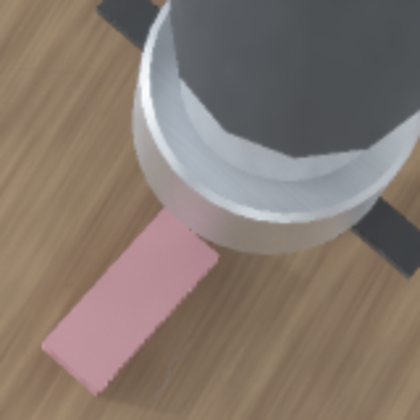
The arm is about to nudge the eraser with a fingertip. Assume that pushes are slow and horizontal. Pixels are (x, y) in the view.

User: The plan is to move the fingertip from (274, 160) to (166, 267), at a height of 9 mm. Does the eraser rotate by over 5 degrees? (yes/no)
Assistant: no
